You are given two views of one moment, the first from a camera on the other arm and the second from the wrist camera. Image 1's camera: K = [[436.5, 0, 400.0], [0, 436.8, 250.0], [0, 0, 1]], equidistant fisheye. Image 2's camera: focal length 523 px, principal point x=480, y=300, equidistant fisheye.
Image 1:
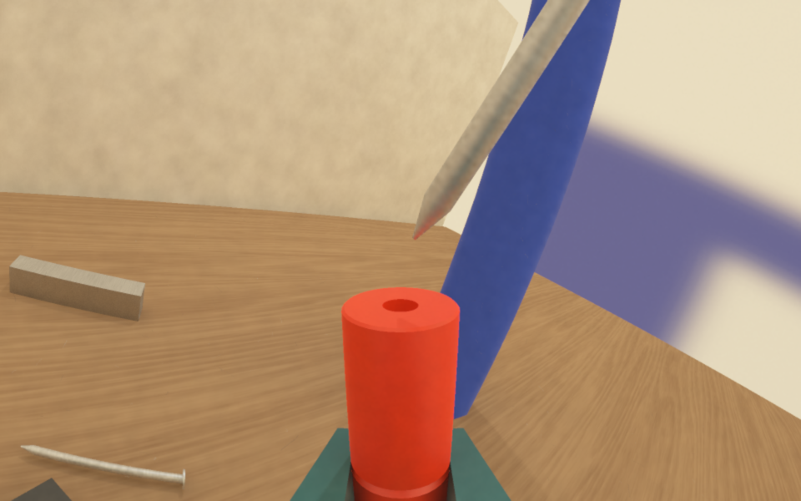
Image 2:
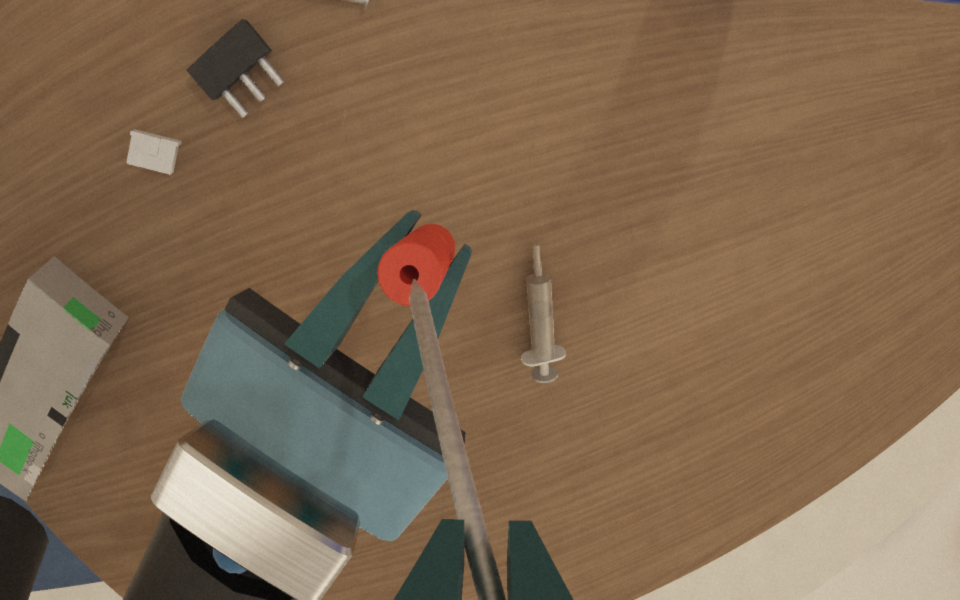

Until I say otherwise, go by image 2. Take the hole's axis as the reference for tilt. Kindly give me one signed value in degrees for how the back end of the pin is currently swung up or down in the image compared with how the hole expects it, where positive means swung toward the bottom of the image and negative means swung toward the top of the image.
+29°
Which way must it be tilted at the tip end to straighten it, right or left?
right
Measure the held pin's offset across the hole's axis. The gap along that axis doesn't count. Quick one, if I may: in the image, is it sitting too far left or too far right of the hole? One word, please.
right
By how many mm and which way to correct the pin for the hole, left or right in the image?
2.8 mm left
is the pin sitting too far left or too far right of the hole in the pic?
too far right
